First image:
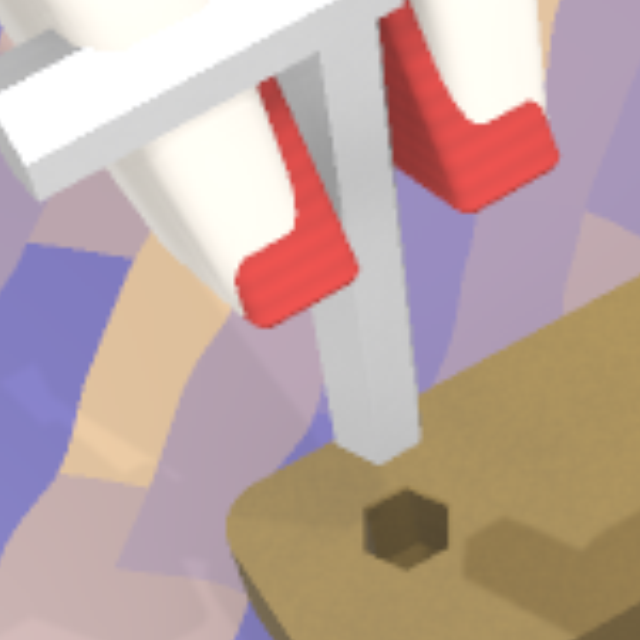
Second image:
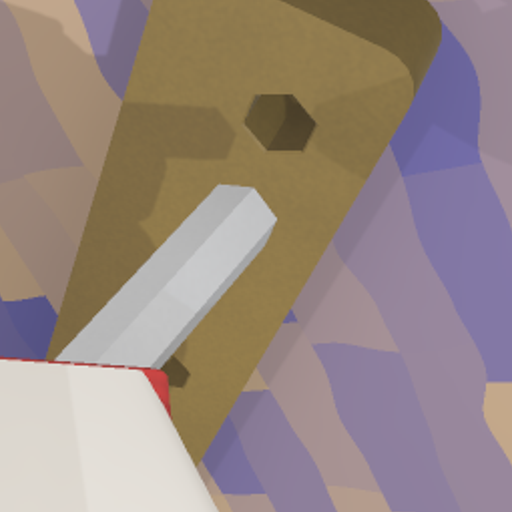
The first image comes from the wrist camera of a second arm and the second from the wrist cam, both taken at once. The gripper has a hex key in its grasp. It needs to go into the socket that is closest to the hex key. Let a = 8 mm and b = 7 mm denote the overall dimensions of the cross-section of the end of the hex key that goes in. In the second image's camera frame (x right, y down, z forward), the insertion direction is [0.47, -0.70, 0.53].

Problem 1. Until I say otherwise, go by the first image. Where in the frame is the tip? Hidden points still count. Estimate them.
(377,423)
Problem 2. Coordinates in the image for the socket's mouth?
(406,527)
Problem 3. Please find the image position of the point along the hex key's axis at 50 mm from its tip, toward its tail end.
(328,77)
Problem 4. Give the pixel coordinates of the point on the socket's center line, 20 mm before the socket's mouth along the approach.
(375,398)
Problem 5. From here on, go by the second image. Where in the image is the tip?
(244,212)
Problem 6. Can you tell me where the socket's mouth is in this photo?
(278,124)
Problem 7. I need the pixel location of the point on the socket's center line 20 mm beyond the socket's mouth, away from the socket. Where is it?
(209,240)
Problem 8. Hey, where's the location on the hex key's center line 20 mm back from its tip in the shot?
(140,328)
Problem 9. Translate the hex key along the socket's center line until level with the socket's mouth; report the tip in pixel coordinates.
(290,132)
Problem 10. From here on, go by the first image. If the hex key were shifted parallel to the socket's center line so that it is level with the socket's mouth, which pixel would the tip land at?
(399,513)
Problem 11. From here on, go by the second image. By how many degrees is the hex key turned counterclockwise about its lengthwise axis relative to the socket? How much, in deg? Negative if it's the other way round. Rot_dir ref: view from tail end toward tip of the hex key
+2
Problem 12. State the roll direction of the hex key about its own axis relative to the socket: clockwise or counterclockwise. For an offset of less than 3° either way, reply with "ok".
ok
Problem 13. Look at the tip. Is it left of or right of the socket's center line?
right
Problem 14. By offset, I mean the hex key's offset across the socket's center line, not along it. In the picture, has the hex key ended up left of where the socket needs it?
No
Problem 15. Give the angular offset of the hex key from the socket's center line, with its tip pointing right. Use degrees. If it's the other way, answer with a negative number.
+8
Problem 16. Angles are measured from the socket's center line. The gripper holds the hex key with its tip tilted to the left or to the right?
The tip is tilted to the right.
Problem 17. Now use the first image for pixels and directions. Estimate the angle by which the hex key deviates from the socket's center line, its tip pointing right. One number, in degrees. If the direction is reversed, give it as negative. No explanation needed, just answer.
-2
